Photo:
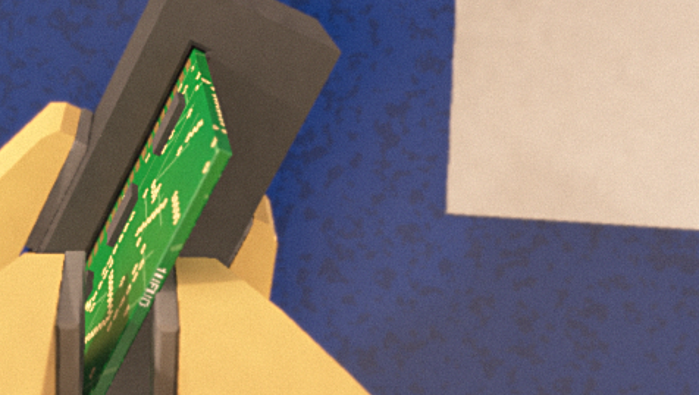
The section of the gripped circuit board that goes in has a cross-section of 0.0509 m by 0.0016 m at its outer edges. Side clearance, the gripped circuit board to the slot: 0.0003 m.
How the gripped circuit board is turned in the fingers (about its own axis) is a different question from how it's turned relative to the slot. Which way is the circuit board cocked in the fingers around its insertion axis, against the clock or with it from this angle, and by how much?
With the clock, 24.0°
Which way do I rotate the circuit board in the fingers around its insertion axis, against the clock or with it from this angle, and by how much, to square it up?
Against the clock, 24.0°
